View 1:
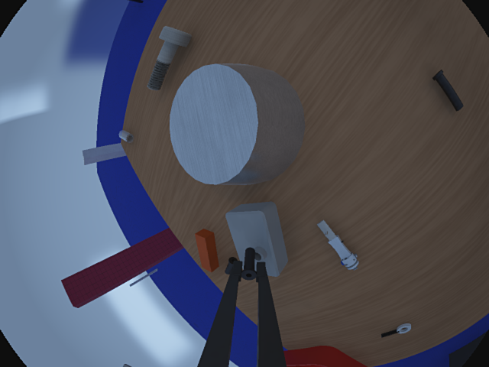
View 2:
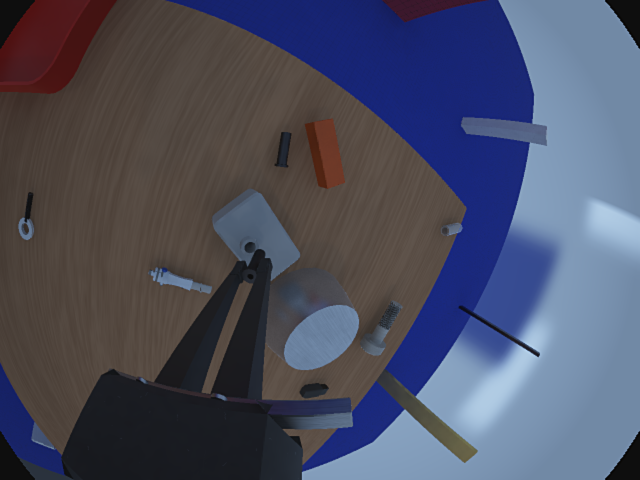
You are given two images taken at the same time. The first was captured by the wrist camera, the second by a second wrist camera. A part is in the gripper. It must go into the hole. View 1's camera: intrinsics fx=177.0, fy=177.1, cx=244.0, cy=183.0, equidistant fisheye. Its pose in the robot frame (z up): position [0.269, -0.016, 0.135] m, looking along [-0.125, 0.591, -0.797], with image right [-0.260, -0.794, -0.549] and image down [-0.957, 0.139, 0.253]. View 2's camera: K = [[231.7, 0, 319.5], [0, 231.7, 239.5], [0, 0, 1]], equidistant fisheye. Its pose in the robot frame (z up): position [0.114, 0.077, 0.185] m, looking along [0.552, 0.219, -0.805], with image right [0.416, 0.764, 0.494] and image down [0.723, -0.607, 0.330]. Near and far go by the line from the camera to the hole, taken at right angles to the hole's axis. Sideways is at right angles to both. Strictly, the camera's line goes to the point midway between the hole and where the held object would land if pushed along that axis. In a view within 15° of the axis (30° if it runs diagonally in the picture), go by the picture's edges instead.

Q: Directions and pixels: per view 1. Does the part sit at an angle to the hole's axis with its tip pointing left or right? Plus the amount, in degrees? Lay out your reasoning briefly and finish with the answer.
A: Tip at [250, 251]
20 mm back along its center line: [249, 267]
If it were straight, that would be at [236, 264]
The difference has a component of 11.2 px right
At about 1.28 px/mm, that's 11.2 / 1.28 = 8.8 mm
Its rear end leans asin(8.8 / 20) = 26° that way, so its tip points left
Answer: left, 26 deg

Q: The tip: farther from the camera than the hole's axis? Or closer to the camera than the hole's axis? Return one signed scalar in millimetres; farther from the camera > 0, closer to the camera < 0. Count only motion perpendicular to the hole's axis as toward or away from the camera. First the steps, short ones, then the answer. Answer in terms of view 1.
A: View 1: tip at [250, 251], hole at [257, 256]
View 2: tip at [260, 253], hole at [250, 247]
Let g be the gap along the axis, d the offset away from view 1's camera, and s the offset to the right in view 1
s ≈ -7.6 mm
In view 1 it looks 0.3 mm out along the axis: 0.75 g + 0.66 d + 0.02 s = 0.3
In view 2 it looks 7.9 mm out along the axis: 0.43 g - 0.66 d - 0.62 s = 7.9
Solving: g = 3.1 mm, d = -2.8 mm
Answer: -2.8

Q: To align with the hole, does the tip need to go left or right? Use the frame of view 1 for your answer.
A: right

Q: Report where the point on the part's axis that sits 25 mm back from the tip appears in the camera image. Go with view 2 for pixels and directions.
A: [251, 273]

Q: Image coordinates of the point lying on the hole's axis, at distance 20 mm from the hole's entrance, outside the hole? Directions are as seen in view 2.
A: [257, 258]

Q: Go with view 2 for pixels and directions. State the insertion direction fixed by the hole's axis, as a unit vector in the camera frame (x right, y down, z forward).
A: [-0.49, -0.33, 0.80]

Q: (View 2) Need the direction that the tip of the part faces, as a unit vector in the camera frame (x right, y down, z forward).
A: [0.00, -0.45, 0.89]

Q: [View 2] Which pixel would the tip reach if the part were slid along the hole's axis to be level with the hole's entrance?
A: [258, 252]

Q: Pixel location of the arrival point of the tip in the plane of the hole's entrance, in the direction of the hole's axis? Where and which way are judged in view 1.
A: [252, 249]
